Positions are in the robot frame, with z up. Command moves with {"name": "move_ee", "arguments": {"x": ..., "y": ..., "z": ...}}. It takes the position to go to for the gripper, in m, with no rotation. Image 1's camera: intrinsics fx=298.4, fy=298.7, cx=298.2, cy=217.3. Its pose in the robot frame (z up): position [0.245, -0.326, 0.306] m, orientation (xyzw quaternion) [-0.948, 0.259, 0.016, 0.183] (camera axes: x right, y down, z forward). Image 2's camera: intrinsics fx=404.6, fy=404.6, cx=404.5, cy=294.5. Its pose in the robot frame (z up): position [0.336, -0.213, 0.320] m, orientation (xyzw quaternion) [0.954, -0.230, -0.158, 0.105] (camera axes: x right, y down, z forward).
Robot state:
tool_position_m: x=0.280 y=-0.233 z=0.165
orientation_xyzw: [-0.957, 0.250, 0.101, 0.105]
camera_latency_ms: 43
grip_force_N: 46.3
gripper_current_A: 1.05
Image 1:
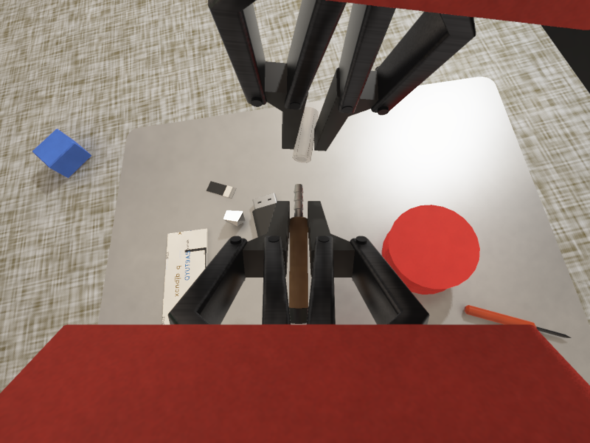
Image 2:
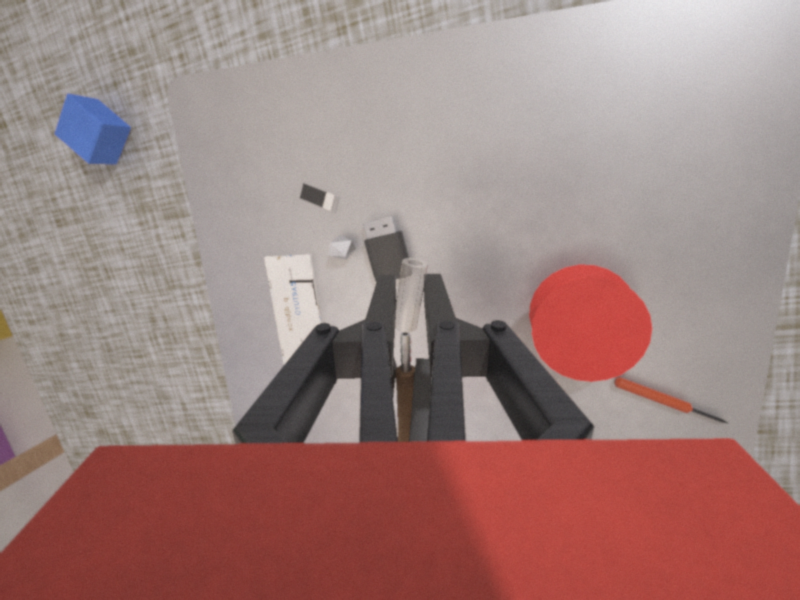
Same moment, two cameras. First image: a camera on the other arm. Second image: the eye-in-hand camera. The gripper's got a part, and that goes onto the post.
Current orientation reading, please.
[-0.957, 0.250, 0.101, 0.105]
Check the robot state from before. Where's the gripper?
x=0.280 y=-0.233 z=0.165
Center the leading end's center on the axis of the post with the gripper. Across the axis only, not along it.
{"name": "move_ee", "arguments": {"x": 0.278, "y": -0.230, "z": 0.154}}
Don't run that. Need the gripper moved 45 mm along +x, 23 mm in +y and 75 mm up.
{"name": "move_ee", "arguments": {"x": 0.325, "y": -0.210, "z": 0.240}}
